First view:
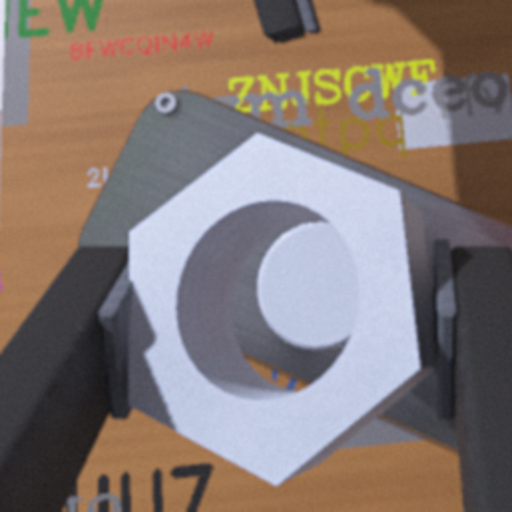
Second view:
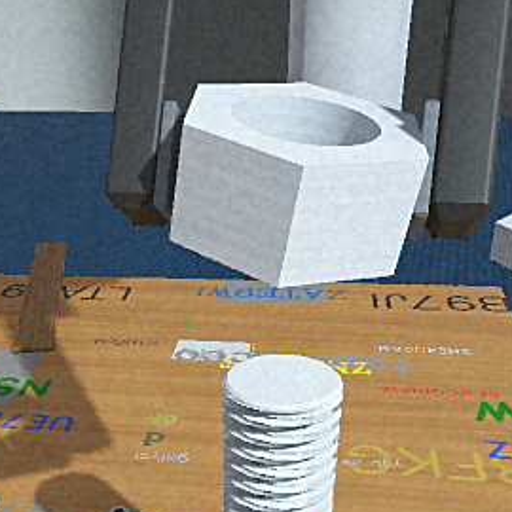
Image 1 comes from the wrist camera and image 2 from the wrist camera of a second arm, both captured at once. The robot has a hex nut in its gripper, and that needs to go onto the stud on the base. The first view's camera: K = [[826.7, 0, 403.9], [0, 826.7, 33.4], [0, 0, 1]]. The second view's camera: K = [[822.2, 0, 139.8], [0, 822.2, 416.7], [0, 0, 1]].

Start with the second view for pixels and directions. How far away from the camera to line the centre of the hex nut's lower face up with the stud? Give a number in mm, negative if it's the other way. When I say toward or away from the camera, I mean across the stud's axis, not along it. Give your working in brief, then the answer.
Leading end at [281, 232], stud at [282, 378]
Gap along the axis ≈ 23.9 mm
Pushed straight on, it lands at [276, 373]
Its miss has a component of 4.4 px farther from the camera
Scale that way ≈ 2.73 px/mm
Offset = 4.4 / 2.73 = 1.6 mm
=> -1.6
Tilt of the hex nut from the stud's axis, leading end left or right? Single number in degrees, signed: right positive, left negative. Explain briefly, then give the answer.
Leading end at [281, 232]
10 mm back along its center line: [295, 168]
If it were straight, that would be at [284, 164]
The difference has a component of 11.0 px right
At about 7.01 px/mm, that's 11.0 / 7.01 = 1.6 mm
Its tail end leans asin(1.6 / 10) = 9° that way, so its leading end points left
=> -9
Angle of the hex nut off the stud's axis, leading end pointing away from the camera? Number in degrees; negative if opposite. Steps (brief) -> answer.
If it were straight, the hex nut would be seen about 73° from end-on
It's seen about 66° from end-on
Its tail end leans 73 - 66 = 7° closer to the camera, so its leading end points farther from the camera
=> 7
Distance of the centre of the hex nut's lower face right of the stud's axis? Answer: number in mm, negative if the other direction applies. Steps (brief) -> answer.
Leading end at [281, 232], stud at [282, 378]
Gap along the axis ≈ 23.9 mm
Pushed straight on, it lands at [276, 373]
Its miss has a component of 6.7 px left
Scale that way ≈ 6.15 px/mm
Offset = 6.7 / 6.15 = 1.1 mm
=> -1.1
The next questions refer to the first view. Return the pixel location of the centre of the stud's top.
[318, 285]
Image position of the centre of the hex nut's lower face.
[309, 303]
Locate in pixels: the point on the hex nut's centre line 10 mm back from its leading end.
[285, 299]
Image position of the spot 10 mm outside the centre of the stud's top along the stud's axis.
[311, 287]
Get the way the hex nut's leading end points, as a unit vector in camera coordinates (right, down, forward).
[0.17, 0.35, 0.92]
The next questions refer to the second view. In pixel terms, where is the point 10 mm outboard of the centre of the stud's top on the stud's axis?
[285, 321]
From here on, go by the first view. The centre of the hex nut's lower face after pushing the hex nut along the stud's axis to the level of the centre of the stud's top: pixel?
[326, 294]
